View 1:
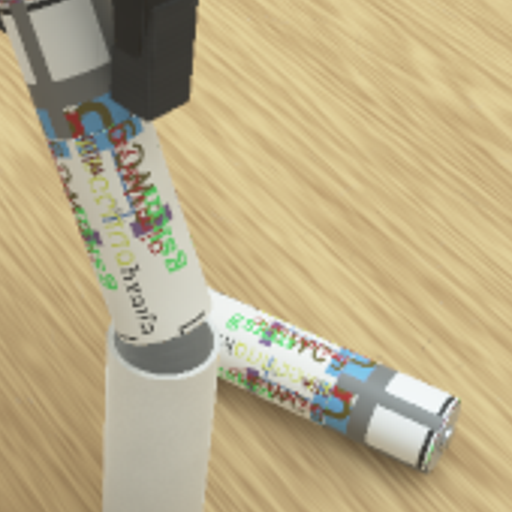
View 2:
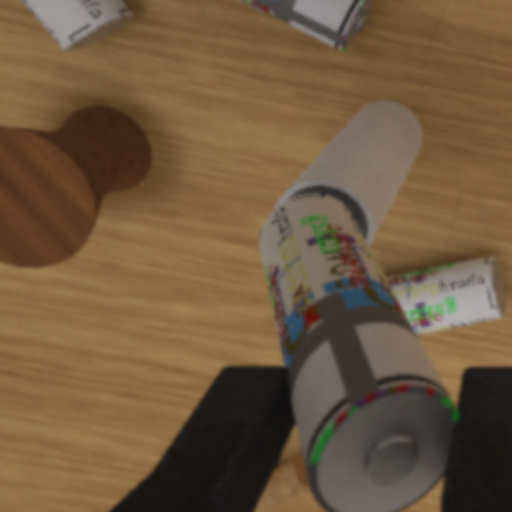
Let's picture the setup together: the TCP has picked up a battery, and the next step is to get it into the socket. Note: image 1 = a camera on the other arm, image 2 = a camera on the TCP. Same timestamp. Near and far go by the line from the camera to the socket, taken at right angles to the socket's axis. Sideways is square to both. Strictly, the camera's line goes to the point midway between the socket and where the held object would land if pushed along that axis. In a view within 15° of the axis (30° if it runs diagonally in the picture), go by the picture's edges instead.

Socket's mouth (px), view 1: (163, 338)
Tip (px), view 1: (165, 319)
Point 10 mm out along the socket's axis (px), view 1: (166, 299)
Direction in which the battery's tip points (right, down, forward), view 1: [0.33, 0.87, 0.36]
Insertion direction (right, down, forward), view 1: [0.00, 0.74, 0.67]
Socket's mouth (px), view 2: (323, 226)
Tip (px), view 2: (308, 235)
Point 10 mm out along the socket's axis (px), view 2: (307, 249)
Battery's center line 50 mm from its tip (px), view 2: (362, 381)
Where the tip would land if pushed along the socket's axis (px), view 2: (318, 221)
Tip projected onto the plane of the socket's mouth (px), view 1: (163, 343)
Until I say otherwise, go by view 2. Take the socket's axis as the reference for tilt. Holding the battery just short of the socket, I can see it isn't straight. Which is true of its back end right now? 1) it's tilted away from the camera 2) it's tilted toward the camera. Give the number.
2
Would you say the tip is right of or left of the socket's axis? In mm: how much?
Left, 1.4 mm
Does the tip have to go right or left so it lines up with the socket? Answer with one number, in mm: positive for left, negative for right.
-1.4
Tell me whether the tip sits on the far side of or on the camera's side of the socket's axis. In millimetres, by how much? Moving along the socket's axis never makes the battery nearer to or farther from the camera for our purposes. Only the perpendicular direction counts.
Camera's side, 0.3 mm
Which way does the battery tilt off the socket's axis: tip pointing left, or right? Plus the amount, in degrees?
Left, 21°
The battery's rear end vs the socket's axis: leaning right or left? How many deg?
Right, 21°
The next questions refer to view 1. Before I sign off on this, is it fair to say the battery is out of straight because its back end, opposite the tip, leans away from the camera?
Yes
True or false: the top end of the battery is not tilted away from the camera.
False
